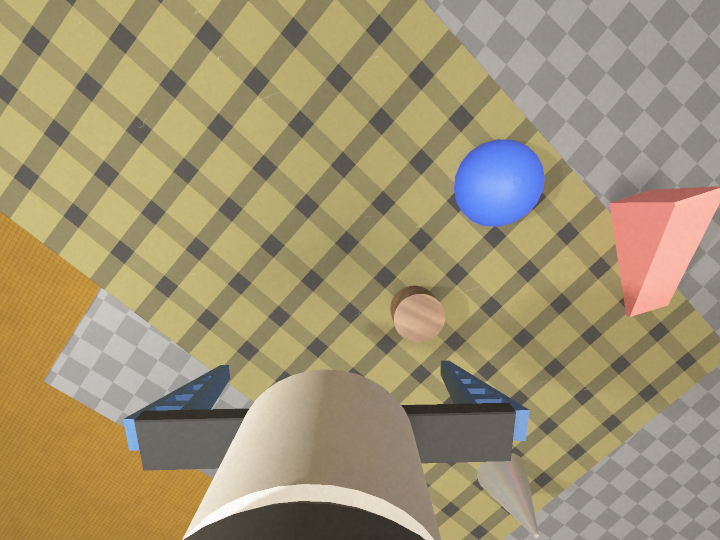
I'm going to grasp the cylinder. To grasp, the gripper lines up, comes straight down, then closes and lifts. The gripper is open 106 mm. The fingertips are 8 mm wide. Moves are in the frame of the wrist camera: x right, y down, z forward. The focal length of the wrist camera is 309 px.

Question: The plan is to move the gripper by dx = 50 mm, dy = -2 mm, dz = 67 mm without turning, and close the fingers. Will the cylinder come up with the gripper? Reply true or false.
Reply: false

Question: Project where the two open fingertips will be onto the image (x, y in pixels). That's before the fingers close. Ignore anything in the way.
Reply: (338, 338) and (485, 335)

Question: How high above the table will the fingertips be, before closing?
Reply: 9 mm
